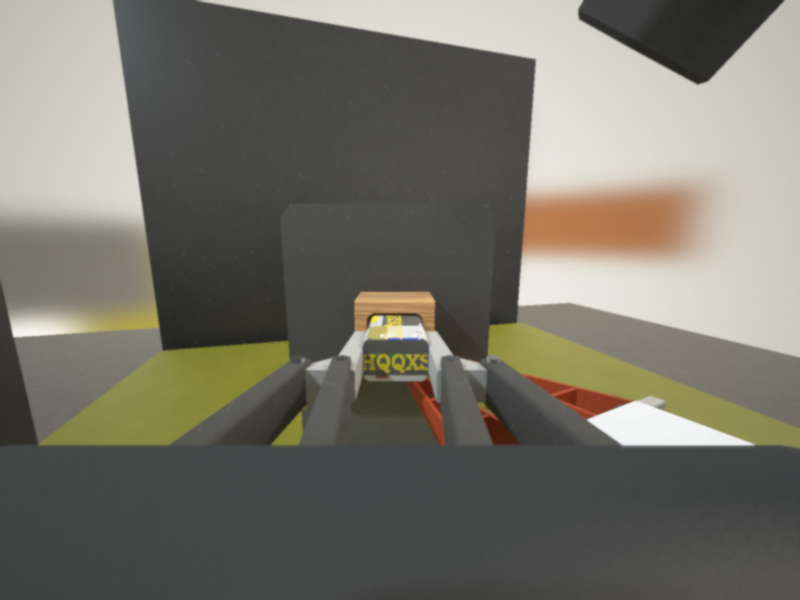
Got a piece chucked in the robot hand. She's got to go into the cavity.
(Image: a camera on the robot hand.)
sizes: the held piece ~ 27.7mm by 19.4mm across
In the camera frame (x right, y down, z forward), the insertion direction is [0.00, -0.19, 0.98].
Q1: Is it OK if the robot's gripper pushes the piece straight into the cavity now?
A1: Yes. It's lined up and straight, so guide it straight in.

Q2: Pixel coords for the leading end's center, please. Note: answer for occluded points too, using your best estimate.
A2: (395,332)

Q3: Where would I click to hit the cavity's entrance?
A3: (394,333)

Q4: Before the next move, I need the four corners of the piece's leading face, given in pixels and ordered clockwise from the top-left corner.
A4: (371,316), (420,316), (420,349), (371,349)

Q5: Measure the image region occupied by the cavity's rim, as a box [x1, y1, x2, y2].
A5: [366, 312, 423, 352]

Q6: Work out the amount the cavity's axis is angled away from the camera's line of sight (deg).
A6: 16.5°

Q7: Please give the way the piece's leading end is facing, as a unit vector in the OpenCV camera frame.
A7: [0.00, -0.19, 0.98]

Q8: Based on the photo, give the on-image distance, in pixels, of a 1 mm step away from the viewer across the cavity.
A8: 1.8

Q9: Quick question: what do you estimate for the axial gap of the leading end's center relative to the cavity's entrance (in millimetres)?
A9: 0 mm

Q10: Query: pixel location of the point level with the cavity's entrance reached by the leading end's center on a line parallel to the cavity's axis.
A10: (395,332)
